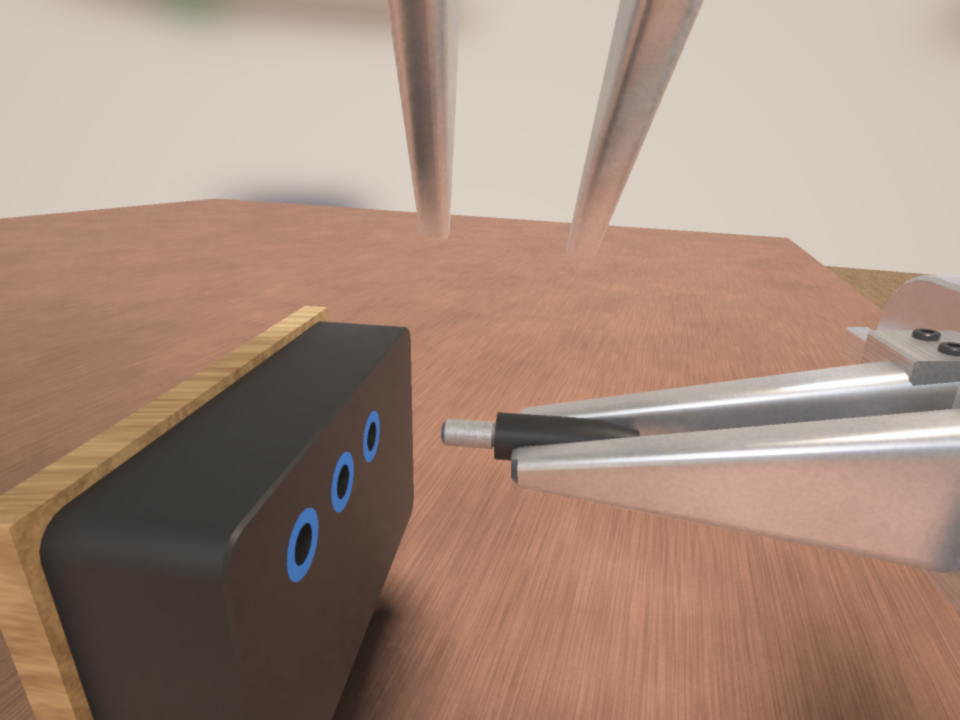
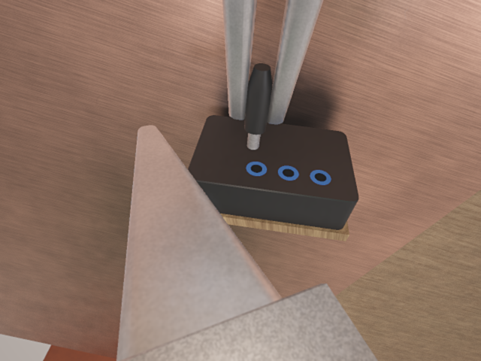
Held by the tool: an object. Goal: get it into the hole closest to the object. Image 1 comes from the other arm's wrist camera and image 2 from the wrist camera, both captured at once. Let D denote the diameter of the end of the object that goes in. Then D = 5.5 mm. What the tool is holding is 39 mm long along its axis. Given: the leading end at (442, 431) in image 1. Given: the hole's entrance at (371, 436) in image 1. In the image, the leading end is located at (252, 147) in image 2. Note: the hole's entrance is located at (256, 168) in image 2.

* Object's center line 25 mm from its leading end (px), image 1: (566, 440)
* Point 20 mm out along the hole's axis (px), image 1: (469, 445)
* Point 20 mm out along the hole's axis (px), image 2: (260, 136)
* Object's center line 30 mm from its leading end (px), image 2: (259, 88)
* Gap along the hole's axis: 14.0 mm
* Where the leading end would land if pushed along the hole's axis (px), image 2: (250, 168)
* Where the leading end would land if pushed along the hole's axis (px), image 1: (376, 426)

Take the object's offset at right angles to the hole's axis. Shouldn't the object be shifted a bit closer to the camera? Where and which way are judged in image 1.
Yes

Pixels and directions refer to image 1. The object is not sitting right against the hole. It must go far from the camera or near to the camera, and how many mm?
Near to the camera, by 2.4 mm.

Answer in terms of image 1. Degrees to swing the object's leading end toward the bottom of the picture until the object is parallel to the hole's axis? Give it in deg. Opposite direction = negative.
-1

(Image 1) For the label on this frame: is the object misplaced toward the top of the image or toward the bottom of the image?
Top

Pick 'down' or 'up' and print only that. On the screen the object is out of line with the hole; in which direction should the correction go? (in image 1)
down

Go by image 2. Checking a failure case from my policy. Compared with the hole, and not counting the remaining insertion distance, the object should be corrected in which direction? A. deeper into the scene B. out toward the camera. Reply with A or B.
A
